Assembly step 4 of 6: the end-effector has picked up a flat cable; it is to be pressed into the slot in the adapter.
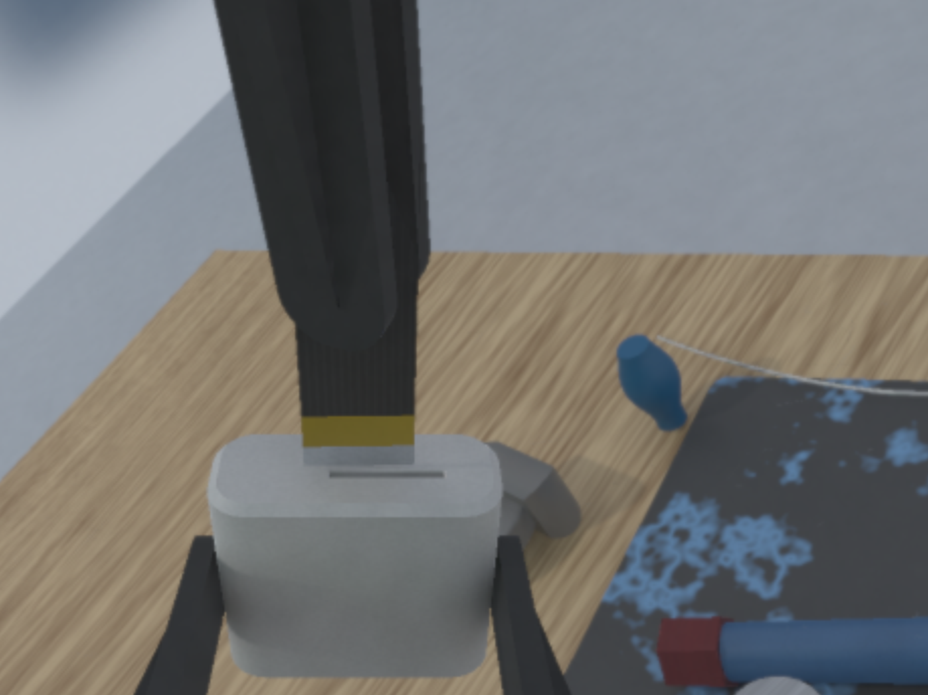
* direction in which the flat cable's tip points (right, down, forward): [0.00, 0.78, 0.62]
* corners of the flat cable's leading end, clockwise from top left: (304, 462), (413, 461), (413, 464), (304, 466)
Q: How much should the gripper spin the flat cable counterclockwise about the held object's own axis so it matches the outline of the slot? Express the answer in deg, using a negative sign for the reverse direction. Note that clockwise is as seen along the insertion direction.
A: -1
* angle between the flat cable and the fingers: 10 degrees
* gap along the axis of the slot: 0.9 mm
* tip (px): (359, 463)
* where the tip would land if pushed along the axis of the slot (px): (359, 467)
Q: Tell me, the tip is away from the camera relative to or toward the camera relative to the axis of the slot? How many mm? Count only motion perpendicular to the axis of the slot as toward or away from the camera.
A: away, 1.6 mm
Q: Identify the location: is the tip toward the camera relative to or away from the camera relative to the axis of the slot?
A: away
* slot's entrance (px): (387, 473)
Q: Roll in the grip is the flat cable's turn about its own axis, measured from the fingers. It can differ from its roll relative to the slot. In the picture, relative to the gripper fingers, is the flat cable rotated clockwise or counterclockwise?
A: It's rotated counterclockwise.
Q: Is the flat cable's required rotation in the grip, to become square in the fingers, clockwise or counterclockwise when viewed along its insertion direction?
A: Clockwise
